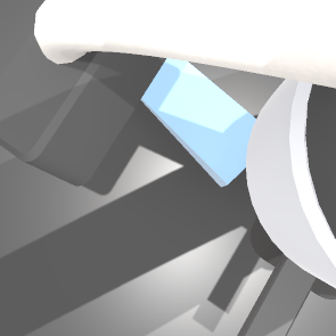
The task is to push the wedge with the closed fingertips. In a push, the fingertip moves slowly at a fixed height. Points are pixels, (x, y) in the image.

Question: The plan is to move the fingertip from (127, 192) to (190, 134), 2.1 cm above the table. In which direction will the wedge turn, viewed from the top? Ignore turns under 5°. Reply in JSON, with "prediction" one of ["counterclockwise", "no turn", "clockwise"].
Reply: {"prediction": "no turn"}
